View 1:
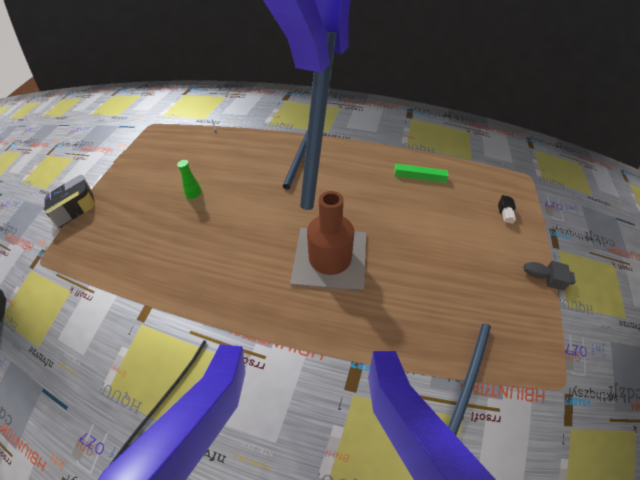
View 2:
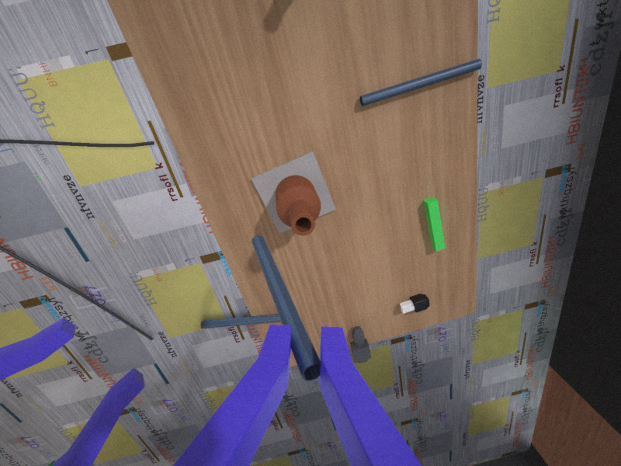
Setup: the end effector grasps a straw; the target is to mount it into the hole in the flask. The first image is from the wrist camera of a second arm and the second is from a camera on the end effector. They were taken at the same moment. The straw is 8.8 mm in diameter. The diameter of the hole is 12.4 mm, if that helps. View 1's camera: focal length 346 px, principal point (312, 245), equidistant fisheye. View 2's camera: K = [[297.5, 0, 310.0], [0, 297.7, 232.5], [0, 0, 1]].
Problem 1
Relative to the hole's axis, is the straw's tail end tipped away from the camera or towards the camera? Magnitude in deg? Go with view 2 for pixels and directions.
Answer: away, 3 degrees
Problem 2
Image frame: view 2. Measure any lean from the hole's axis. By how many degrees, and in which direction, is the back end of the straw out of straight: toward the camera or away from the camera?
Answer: 3°, away from the camera
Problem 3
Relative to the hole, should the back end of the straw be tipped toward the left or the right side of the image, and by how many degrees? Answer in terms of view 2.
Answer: Toward the left side, 12 degrees
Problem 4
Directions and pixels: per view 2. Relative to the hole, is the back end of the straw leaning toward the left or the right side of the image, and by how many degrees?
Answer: Toward the right side, 12 degrees
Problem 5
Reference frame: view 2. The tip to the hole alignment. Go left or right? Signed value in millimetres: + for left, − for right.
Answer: -33.4
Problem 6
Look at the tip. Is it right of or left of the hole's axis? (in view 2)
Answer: left
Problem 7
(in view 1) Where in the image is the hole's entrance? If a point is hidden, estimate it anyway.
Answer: (331, 199)
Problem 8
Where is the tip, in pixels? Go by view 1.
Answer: (306, 205)
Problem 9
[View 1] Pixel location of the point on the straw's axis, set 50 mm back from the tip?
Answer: (315, 133)
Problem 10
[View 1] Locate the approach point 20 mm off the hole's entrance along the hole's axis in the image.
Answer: (331, 178)
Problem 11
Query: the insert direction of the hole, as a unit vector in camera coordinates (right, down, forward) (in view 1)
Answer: [0.03, 0.61, 0.79]
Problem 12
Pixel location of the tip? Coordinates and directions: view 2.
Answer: (258, 240)
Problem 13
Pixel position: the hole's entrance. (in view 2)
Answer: (303, 224)
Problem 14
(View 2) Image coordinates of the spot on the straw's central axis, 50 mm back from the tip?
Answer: (275, 283)
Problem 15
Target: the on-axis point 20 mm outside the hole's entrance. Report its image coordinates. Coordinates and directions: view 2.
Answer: (306, 236)
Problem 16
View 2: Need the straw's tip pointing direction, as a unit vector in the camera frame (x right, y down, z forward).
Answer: [-0.34, -0.44, 0.83]
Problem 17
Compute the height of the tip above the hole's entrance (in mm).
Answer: 23.2 mm
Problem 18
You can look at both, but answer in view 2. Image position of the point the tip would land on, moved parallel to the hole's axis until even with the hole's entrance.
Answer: (258, 226)
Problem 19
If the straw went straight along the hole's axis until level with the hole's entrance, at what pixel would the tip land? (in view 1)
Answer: (308, 229)
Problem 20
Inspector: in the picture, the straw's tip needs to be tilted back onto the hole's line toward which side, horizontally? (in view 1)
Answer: Right
